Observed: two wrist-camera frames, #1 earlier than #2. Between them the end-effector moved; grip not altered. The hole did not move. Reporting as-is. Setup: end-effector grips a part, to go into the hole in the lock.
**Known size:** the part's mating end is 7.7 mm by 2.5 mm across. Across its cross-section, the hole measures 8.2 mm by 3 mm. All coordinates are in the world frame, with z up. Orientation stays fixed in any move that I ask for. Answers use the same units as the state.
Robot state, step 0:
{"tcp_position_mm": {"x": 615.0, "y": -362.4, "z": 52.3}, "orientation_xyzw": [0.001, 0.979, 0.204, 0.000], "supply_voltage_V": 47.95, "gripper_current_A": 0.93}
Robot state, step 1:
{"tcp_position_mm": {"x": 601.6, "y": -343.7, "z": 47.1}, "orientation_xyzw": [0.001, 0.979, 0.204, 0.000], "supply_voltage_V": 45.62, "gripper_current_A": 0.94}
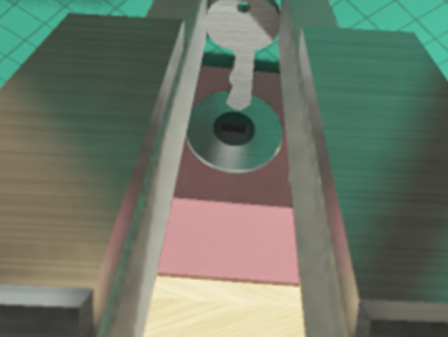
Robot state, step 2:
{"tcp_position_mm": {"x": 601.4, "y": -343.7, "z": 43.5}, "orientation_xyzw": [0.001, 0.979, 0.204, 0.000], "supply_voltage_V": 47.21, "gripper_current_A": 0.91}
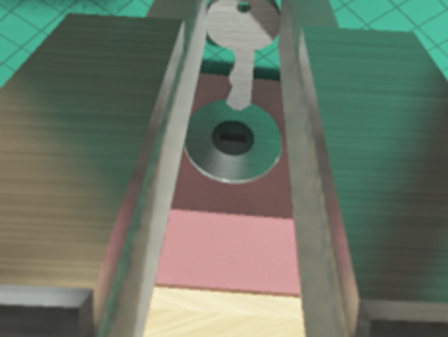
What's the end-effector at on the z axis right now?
43.5 mm
